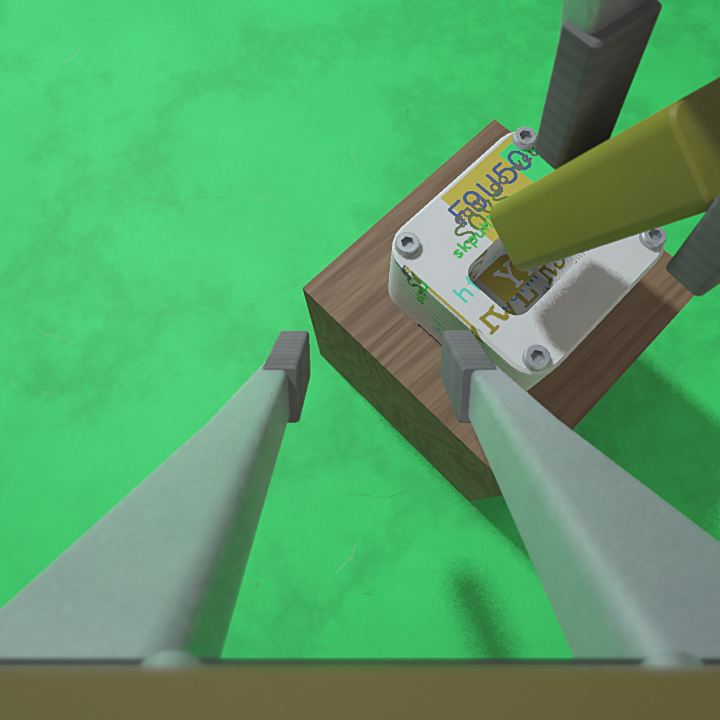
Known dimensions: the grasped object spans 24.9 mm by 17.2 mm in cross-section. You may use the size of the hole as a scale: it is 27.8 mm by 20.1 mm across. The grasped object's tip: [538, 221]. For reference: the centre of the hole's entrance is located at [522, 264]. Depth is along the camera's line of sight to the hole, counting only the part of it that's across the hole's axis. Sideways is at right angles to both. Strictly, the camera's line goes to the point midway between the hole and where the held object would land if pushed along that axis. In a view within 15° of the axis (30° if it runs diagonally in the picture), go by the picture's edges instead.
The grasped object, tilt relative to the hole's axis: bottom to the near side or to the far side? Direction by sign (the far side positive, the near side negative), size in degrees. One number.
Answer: +1
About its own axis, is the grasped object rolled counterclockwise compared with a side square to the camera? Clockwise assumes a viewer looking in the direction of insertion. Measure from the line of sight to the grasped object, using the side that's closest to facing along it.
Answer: yes
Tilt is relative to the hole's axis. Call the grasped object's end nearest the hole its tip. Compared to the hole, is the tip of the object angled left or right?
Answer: Left.
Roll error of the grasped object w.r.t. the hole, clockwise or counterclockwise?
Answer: clockwise
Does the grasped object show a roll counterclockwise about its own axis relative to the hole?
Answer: no
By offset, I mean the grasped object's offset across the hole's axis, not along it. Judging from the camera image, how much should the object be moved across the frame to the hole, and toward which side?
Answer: 2 mm toward the right
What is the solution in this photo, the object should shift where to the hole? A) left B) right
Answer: B
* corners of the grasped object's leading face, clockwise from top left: [486, 212], [558, 171], [586, 229], [517, 272]
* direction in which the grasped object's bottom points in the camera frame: [-0.33, 0.04, 0.94]
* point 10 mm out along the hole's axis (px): [533, 246]
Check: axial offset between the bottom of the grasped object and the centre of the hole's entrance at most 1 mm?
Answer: no
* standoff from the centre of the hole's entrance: 19 mm
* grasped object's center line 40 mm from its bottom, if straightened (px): [613, 91]
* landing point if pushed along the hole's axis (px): [516, 259]
